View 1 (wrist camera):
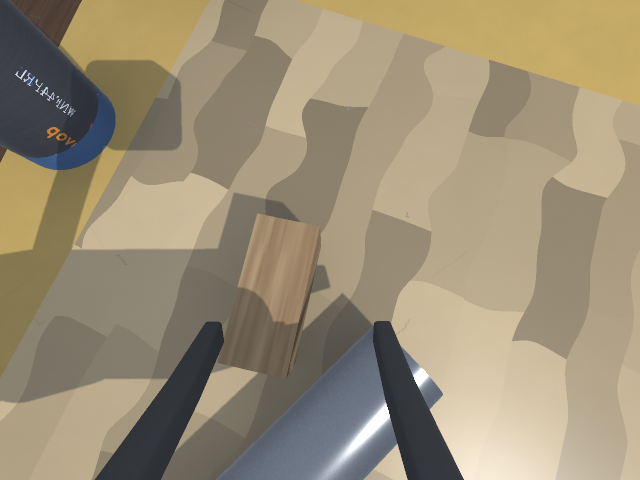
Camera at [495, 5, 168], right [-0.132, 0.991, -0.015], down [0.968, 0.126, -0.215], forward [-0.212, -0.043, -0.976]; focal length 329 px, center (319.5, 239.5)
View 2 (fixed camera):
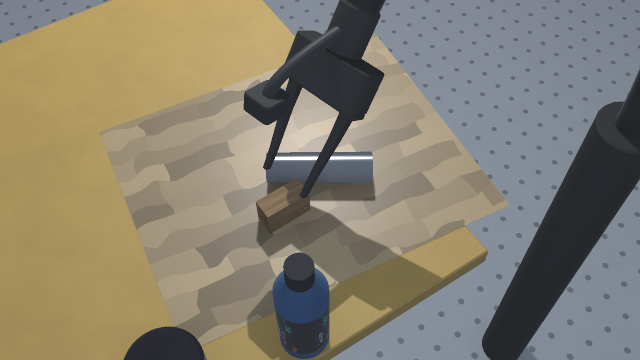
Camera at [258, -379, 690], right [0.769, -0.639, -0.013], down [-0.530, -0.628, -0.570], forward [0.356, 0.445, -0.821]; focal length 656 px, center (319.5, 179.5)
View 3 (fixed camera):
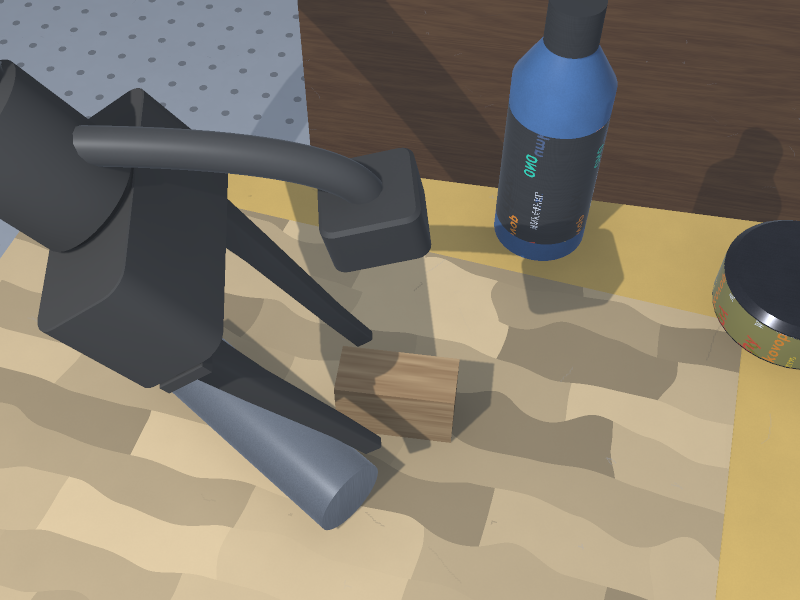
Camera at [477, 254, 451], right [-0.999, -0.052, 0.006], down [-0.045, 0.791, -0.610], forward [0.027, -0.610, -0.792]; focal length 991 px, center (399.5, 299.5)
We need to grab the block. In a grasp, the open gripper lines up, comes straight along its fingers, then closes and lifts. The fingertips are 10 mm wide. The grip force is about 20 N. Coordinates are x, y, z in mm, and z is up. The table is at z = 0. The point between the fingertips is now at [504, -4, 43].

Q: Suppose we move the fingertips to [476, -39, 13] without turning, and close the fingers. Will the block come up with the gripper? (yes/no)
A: no

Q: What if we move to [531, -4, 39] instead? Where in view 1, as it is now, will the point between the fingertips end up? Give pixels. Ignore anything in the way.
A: [287, 410]

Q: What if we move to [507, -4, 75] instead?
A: [286, 350]

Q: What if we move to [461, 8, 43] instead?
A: [343, 223]

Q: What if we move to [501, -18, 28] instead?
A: [266, 319]

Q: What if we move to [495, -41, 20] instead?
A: [221, 298]

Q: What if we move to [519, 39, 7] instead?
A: [391, 375]

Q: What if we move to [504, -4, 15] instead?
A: [302, 328]
